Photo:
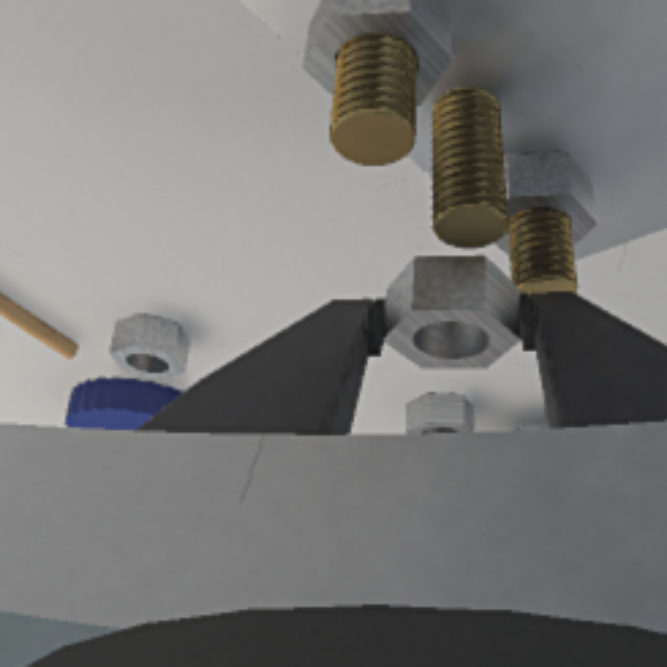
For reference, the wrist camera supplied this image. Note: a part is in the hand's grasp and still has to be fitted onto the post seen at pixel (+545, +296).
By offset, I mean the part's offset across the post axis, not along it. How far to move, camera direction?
8.5 mm away from the camera.

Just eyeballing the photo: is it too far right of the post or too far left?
It's too far left.

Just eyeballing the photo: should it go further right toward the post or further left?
It should go further right.

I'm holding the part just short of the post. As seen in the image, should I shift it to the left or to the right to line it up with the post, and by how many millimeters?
To the right, 15.7 mm
